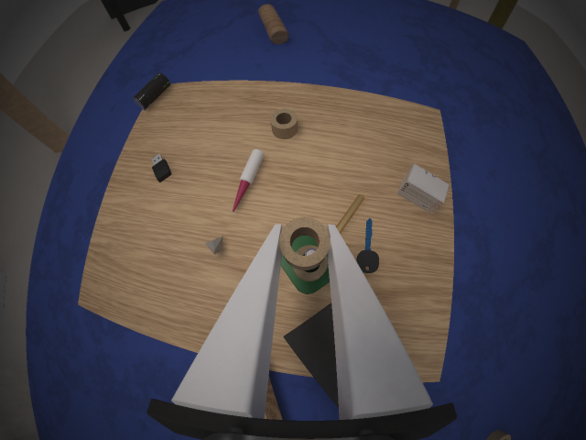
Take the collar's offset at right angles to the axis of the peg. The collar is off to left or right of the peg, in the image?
Left
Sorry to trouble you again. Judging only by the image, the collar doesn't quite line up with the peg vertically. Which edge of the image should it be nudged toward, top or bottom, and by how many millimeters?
Bottom, 2.5 mm
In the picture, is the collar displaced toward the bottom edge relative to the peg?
No
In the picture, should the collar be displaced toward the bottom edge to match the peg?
Yes
